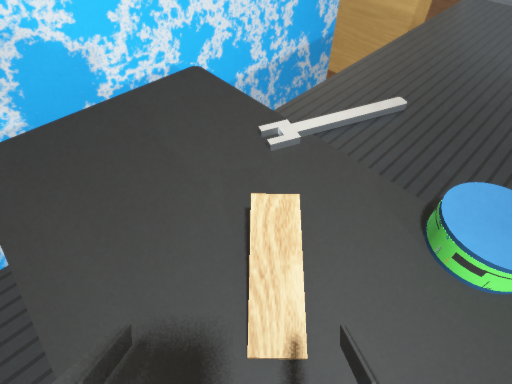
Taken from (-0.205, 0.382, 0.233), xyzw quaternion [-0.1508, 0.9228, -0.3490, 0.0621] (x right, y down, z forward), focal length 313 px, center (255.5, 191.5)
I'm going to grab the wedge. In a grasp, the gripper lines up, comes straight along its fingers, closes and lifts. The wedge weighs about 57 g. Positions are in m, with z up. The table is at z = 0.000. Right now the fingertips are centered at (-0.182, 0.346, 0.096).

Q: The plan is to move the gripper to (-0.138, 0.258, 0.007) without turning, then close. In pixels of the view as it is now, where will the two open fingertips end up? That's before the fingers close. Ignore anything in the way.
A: (178, 246) and (282, 246)

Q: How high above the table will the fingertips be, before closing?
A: 0.007 m

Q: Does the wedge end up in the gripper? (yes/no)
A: no

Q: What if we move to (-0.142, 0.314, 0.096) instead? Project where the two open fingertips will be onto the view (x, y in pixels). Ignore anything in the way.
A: (98, 246) and (269, 246)

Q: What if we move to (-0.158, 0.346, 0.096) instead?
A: (84, 315) and (284, 316)

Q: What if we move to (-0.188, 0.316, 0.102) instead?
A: (175, 269) and (365, 269)
